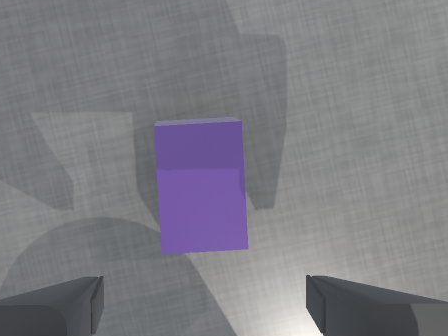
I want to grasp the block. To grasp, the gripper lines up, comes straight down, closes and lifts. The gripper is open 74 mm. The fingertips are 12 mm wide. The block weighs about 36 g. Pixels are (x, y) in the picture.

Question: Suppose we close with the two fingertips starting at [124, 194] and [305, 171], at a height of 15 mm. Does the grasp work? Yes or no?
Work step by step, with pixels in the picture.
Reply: Way in: clear.
The fingers overlap it by 9 mm from their tips.
Width at the pads: 34 mm
Once gripped, the pads press on it head-on.
Weight: about 36 g
Center of mass: [199, 181], 1 mm horizontally from the middle of where it's gripped
The pads can hold that.
Answer: Yes
